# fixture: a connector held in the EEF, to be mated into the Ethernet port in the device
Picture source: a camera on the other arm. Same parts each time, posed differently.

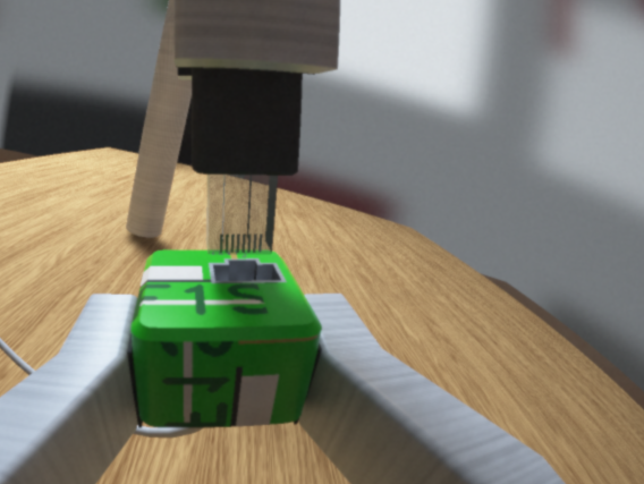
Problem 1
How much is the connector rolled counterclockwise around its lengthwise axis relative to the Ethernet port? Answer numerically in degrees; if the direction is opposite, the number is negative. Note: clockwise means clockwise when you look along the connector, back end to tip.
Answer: 0
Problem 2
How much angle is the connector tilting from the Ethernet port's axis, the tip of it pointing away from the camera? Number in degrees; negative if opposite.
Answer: 0
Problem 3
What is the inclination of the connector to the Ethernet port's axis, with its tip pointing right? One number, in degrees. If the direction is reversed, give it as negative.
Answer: 0

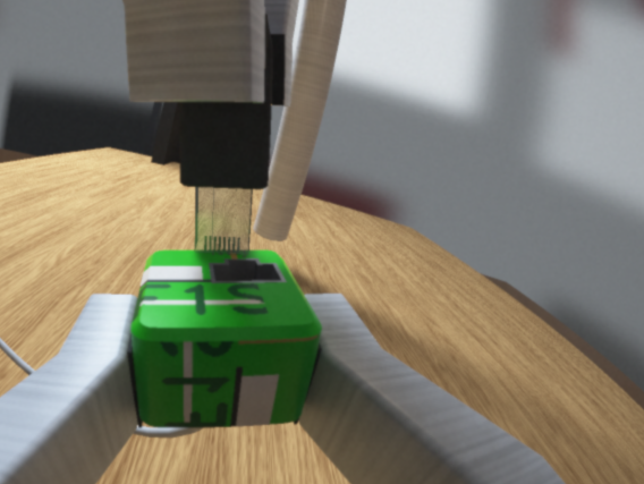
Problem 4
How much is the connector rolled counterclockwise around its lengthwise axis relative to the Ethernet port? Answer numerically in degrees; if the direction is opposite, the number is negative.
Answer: -8
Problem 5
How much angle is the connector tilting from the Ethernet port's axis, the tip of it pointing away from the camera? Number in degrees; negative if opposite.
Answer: 0
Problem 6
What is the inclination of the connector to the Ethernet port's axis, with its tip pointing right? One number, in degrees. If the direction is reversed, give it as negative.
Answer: 0

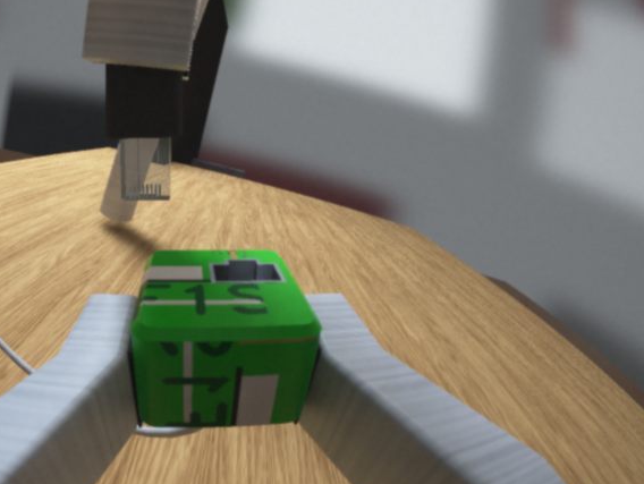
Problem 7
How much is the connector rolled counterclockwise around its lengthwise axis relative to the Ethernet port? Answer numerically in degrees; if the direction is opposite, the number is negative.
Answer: 0
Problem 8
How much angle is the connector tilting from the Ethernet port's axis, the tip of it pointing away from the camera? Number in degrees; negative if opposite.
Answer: -2
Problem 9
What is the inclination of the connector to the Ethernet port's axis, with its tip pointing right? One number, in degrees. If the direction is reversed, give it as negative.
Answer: 0

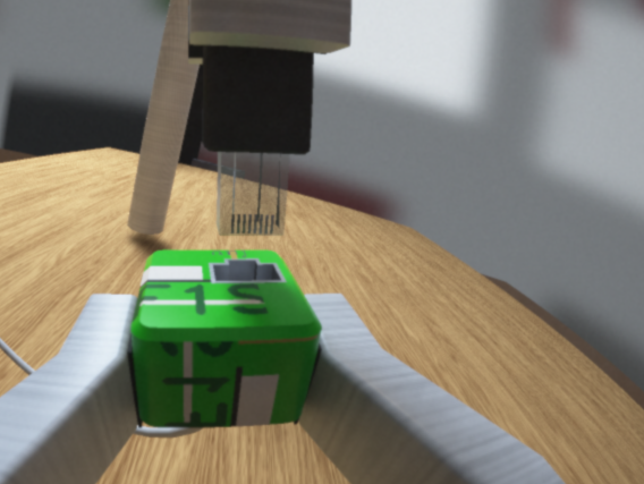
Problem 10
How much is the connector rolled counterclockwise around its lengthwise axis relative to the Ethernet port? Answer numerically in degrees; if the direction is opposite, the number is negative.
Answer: 0
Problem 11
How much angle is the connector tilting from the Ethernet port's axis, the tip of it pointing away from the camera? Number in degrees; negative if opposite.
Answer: 0
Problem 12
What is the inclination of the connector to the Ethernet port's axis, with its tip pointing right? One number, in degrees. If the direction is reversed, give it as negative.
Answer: 0

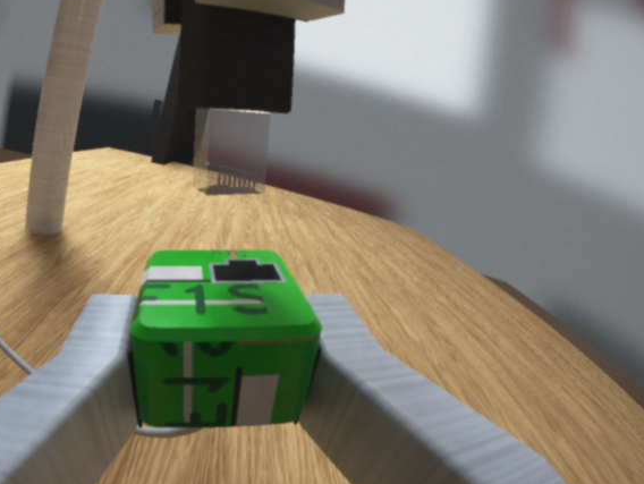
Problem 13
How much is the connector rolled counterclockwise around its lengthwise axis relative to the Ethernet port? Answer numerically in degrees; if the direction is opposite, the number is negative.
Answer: 19
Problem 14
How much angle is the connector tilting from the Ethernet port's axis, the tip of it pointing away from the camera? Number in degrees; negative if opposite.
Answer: 0
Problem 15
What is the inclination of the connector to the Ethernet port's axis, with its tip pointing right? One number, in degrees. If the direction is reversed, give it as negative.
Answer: -2
